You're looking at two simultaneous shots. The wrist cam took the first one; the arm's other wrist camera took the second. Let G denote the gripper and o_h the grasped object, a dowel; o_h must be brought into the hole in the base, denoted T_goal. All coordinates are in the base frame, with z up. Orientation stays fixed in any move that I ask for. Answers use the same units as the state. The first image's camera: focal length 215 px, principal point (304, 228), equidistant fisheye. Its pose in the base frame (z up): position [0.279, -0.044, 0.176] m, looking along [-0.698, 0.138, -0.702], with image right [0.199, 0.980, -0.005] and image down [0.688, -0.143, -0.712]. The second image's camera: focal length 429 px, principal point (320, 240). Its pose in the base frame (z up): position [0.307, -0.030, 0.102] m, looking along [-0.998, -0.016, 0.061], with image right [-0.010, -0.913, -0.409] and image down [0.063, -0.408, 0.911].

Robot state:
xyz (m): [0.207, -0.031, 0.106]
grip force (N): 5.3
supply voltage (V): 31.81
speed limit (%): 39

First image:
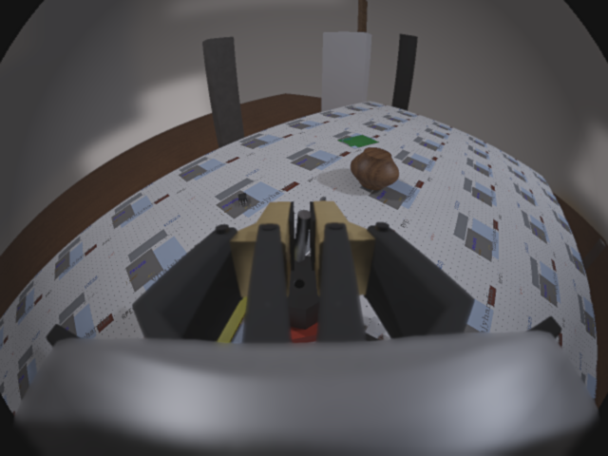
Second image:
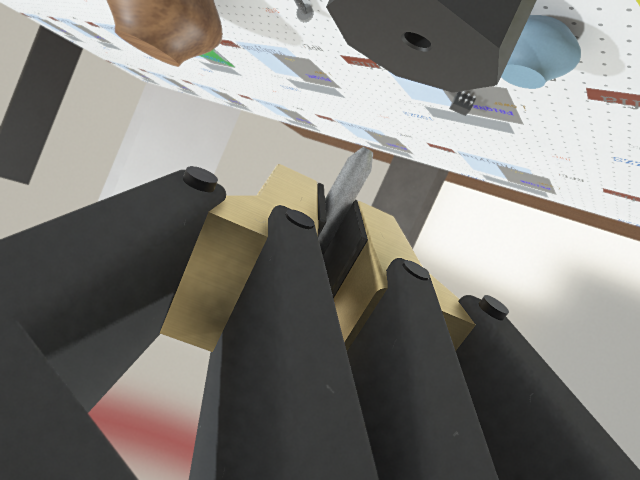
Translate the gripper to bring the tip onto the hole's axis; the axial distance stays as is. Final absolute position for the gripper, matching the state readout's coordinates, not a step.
[0.205, -0.031, 0.106]
